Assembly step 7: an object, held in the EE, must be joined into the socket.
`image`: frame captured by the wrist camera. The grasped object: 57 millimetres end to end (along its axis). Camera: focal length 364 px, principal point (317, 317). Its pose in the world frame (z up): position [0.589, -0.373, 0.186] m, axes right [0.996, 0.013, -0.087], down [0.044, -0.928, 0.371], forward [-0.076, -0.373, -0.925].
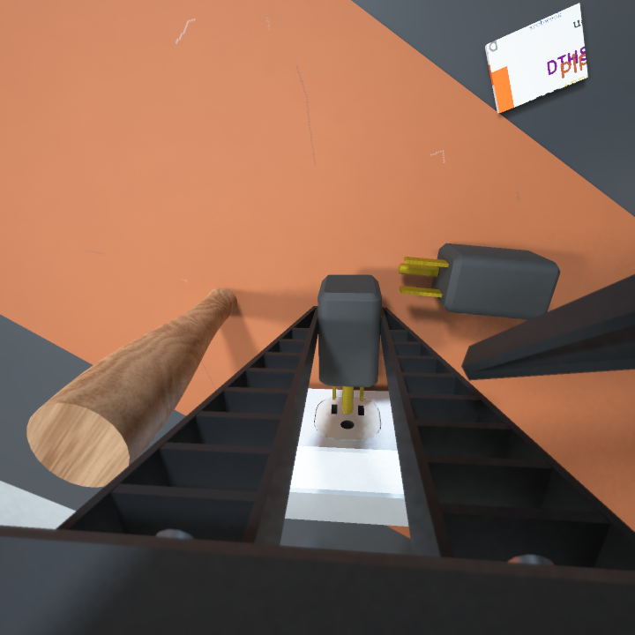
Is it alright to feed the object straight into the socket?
Yes. It's lined up and straight, so push it straight in.

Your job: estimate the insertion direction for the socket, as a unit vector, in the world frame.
[0.03, -1.00, 0.00]

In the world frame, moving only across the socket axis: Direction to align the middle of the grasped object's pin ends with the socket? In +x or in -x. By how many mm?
0.0 mm

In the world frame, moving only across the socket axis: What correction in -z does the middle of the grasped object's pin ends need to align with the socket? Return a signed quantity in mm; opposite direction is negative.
-0.1
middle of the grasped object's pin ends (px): (347, 403)
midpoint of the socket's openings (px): (347, 416)
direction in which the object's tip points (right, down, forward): [0.02, 0.93, 0.37]
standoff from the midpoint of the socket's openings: 7.0 mm
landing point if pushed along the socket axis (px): (347, 416)
